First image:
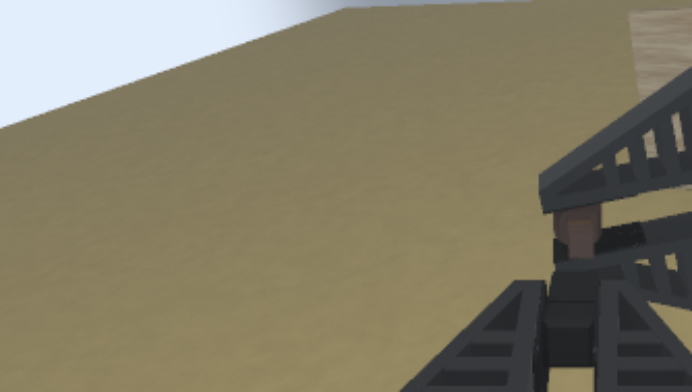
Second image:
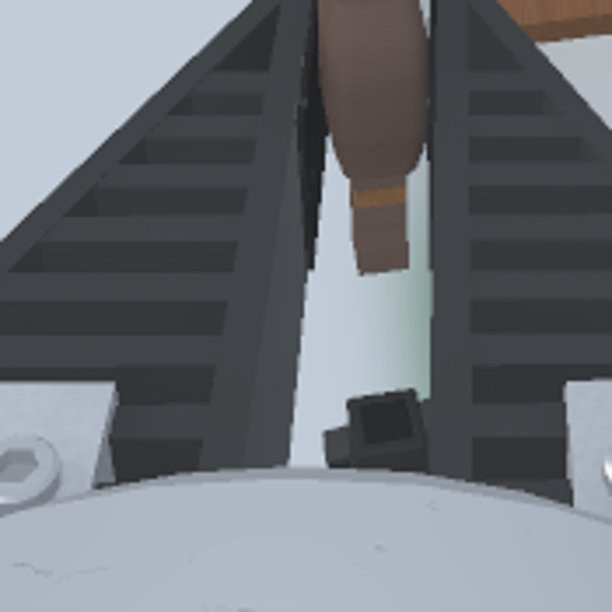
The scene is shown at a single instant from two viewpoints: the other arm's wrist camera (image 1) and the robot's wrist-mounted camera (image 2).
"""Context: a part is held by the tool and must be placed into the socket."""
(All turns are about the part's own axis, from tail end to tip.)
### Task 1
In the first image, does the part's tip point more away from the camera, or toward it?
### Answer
Toward

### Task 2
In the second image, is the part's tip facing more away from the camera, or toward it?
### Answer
Away
